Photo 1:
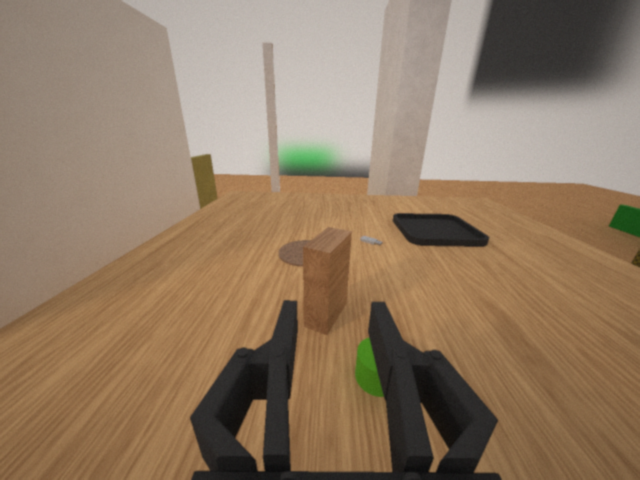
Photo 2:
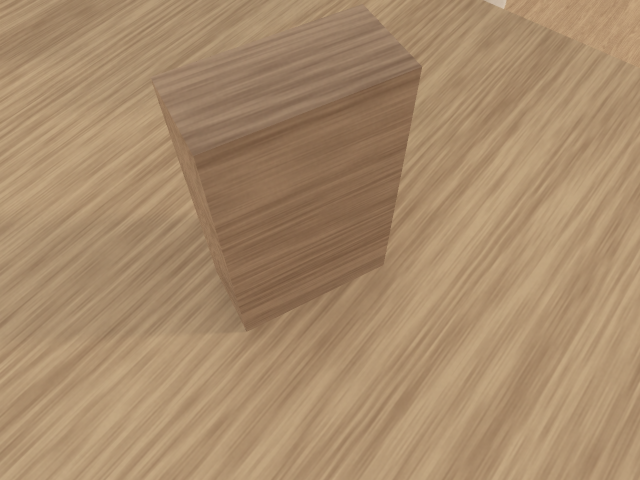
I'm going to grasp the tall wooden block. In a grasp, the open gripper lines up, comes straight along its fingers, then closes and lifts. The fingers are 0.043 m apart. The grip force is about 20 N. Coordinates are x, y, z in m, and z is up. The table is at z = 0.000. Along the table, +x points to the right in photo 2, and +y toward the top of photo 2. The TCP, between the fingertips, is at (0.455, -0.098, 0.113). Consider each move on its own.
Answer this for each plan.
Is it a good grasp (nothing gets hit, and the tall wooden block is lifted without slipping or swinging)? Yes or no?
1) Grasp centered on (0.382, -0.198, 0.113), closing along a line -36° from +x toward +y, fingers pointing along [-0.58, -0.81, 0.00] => No
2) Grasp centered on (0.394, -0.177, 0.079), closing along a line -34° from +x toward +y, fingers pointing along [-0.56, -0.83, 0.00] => No
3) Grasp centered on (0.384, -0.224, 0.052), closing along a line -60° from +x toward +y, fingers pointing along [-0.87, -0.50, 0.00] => No
